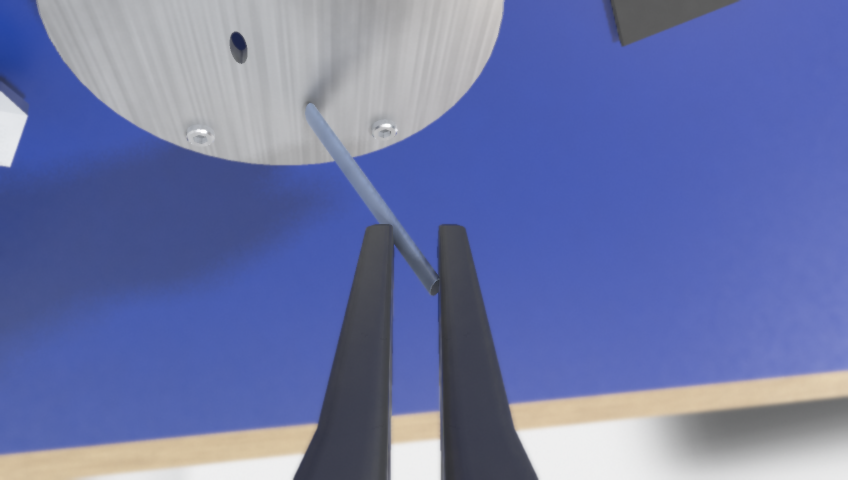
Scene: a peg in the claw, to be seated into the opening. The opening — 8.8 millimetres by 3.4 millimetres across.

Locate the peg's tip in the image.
(311, 114)
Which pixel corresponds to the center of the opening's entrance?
(238, 48)
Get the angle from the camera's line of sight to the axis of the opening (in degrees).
45 degrees
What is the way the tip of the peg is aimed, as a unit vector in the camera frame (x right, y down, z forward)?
[-0.55, -0.76, 0.35]
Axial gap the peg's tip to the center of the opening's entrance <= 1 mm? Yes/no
Yes
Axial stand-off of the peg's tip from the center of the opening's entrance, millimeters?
0.8 mm
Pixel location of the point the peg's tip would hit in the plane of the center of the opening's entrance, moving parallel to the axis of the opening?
(311, 111)
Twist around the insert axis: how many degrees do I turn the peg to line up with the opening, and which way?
7°, clockwise
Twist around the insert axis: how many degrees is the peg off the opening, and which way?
7°, counterclockwise
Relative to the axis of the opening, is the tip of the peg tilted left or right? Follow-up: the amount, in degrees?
Left, 26 degrees
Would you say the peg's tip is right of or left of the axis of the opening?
Right
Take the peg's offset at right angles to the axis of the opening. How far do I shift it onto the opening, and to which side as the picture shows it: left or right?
14.8 mm to the left
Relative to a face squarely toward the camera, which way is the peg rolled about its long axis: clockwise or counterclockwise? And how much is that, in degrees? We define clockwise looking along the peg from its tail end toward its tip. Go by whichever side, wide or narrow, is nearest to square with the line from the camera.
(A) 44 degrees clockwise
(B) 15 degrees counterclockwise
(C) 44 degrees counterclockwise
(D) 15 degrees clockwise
D
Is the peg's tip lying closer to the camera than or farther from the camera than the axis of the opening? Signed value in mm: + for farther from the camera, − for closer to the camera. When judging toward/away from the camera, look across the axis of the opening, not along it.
+19.5
